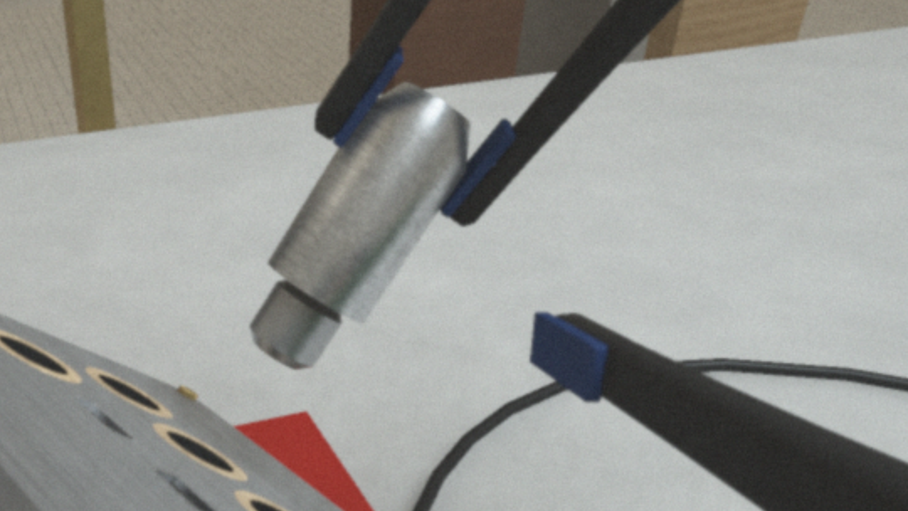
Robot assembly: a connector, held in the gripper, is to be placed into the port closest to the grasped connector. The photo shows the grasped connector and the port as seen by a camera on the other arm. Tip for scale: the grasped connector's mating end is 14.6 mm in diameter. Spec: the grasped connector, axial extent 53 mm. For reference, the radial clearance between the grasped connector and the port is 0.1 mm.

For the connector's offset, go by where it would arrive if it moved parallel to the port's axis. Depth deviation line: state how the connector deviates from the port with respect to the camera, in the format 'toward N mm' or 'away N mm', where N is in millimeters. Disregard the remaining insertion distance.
away 2.8 mm
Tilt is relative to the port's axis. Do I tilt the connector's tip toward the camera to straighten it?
Yes.
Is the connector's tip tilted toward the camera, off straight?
No.
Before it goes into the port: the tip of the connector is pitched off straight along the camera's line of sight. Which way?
Away from the lens
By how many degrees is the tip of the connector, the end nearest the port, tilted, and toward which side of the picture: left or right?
2.1° to the left
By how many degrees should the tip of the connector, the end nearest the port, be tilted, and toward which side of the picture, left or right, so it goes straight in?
2.1° to the right
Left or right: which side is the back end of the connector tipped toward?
Right
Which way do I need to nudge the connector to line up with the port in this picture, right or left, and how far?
Left, 3.0 mm
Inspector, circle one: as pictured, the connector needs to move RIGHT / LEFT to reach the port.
Left
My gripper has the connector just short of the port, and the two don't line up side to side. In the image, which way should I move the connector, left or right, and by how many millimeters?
Left, 3.0 mm
